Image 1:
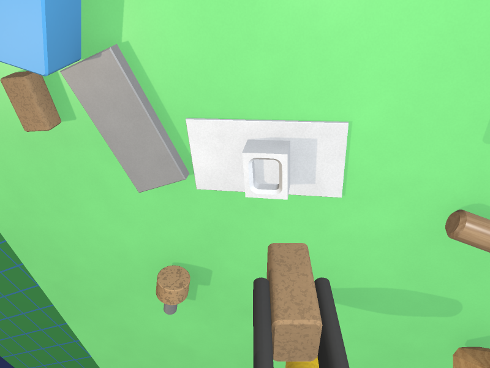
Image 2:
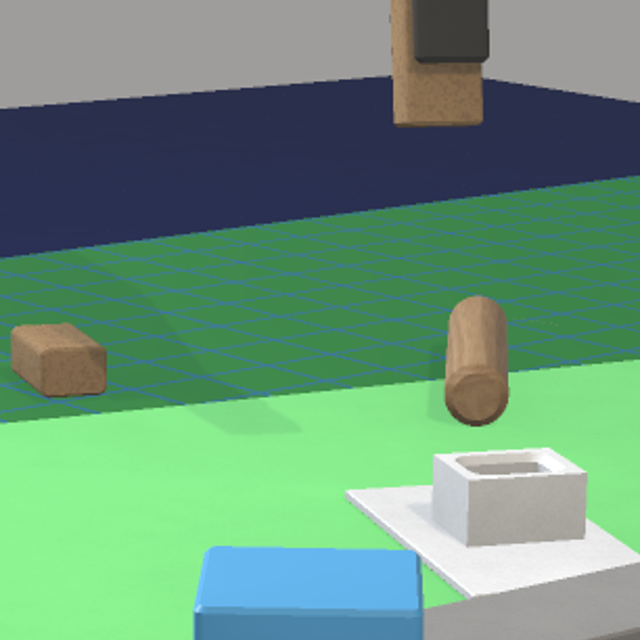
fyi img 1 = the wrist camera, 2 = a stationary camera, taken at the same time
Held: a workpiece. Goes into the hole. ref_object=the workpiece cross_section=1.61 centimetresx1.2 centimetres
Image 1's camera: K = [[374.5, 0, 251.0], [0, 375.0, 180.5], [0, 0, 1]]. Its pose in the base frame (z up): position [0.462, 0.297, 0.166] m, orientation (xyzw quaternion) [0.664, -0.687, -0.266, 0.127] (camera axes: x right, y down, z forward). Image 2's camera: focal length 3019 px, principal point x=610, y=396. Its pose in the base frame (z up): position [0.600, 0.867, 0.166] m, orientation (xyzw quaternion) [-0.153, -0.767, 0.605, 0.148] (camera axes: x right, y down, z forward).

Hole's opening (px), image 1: x=265, y=176
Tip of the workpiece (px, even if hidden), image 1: x=286, y=261
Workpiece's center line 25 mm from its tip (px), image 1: x=294, y=332
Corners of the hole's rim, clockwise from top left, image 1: x=251, y=160, x=278, y=161, x=279, y=192, x=253, y=190
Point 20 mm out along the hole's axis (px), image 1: x=258, y=201
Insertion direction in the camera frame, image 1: [0.18, -0.53, 0.83]
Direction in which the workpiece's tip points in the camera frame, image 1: [0.00, -0.53, 0.85]
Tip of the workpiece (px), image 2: x=438, y=126
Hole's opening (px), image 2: x=510, y=463
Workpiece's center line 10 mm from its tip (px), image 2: x=437, y=75
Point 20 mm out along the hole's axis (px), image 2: x=513, y=366
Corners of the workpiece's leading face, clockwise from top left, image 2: x=396, y=127, x=410, y=125, x=481, y=124, x=466, y=126
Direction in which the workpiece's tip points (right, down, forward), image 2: [0.03, 1.00, 0.06]
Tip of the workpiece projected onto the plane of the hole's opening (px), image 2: x=429, y=446
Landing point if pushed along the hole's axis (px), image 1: x=301, y=157
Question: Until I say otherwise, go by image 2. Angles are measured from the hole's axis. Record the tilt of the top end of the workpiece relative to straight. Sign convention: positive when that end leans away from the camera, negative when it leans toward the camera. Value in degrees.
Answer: 10°
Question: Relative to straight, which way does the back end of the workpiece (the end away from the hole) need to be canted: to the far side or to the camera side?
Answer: Camera side
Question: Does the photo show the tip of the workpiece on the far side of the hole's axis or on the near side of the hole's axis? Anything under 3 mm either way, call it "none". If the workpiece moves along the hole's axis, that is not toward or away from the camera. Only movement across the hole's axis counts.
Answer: Far side
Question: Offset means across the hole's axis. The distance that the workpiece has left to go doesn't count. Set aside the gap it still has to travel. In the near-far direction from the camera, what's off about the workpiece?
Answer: It's too far from the camera.
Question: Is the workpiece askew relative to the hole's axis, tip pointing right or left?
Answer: Right
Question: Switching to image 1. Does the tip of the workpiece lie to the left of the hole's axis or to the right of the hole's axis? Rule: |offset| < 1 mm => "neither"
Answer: Right
